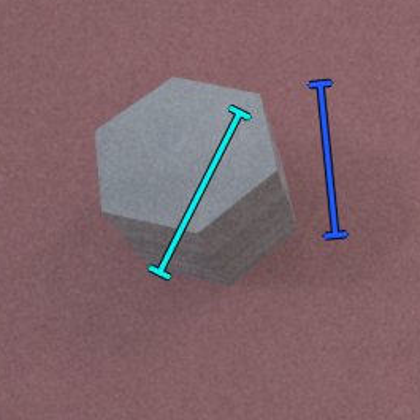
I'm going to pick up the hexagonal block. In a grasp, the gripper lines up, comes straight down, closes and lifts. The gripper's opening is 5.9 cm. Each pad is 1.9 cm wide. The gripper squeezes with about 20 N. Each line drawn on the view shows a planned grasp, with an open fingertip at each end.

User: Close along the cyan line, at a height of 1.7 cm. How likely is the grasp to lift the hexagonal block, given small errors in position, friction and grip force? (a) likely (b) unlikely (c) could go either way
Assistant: a
